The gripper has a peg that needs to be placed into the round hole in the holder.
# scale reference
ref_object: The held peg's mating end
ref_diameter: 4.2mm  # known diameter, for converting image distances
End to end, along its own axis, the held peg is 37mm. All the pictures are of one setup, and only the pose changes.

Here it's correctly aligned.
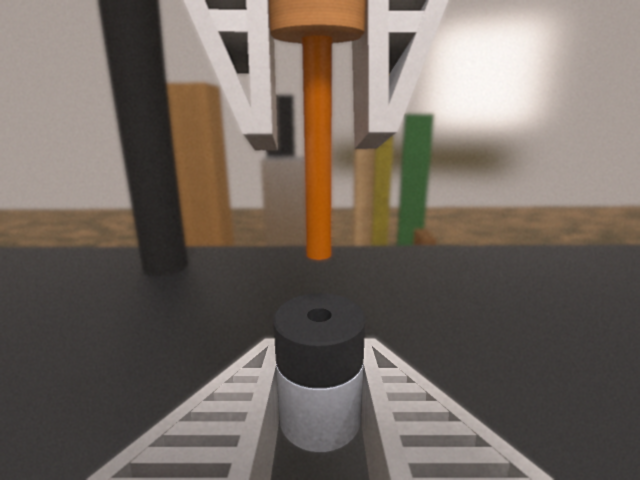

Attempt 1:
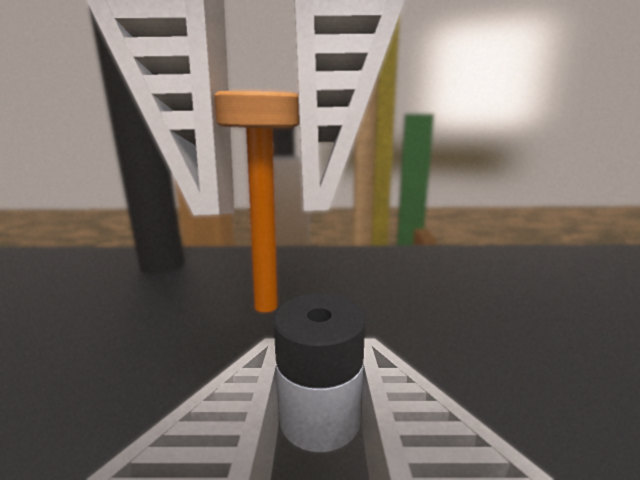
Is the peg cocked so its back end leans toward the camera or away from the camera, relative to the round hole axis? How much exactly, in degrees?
away, 1°
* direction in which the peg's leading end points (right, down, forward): [-0.02, 0.94, 0.34]
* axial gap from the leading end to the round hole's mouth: 0.2 mm

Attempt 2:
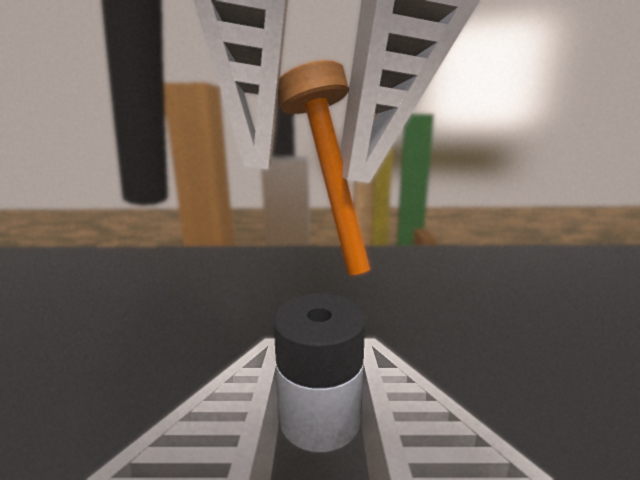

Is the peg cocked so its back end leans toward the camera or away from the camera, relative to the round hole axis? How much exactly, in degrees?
away, 15°
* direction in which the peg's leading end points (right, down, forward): [0.25, 0.96, 0.08]
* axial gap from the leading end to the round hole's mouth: 5.7 mm

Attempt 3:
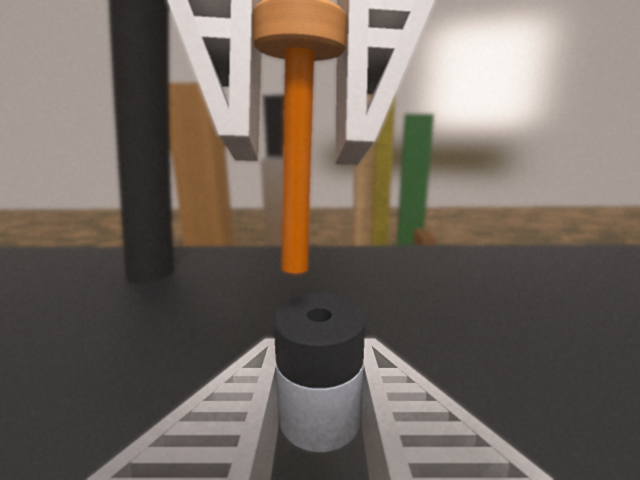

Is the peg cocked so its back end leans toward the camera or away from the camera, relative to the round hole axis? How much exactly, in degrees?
away, 7°
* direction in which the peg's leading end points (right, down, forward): [-0.04, 0.97, 0.25]
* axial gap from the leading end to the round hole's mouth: 10.5 mm

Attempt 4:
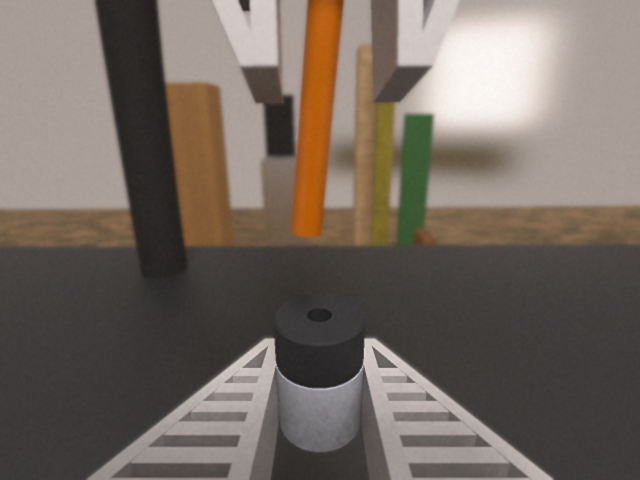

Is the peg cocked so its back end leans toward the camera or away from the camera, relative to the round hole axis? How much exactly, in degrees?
away, 5°
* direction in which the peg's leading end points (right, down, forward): [-0.09, 0.96, 0.27]
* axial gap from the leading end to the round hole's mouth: 19.0 mm

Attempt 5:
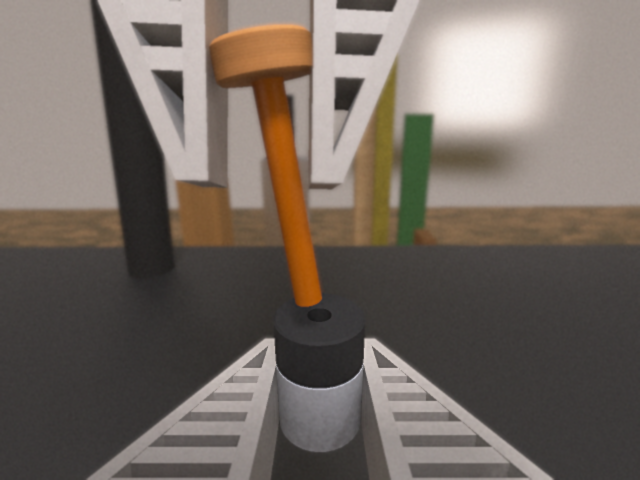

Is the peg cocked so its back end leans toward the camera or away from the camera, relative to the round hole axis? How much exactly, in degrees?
away, 2°
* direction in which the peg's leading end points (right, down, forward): [0.16, 0.93, 0.32]
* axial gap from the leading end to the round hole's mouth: 6.7 mm

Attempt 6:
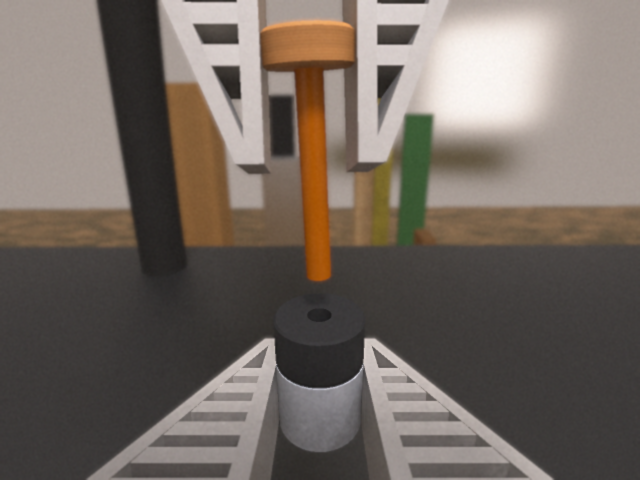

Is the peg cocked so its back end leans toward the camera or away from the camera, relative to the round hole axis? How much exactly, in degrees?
0°
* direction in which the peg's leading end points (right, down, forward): [0.04, 0.93, 0.36]
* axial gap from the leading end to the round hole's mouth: 8.0 mm

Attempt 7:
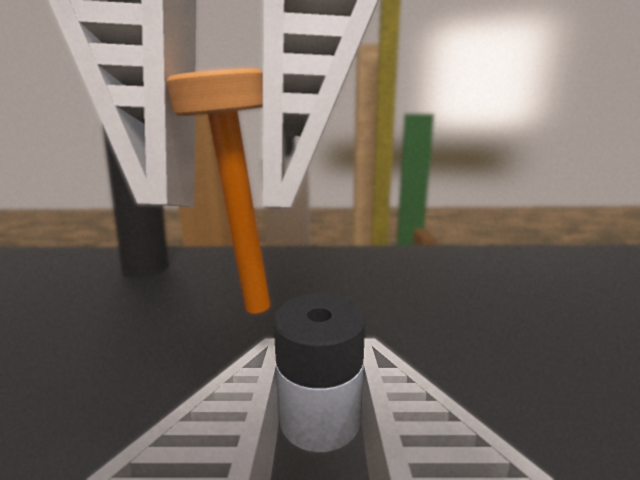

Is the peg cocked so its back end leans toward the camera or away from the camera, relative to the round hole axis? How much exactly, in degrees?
toward, 1°
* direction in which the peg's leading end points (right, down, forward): [0.09, 0.92, 0.39]
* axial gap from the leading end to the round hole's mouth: 2.7 mm
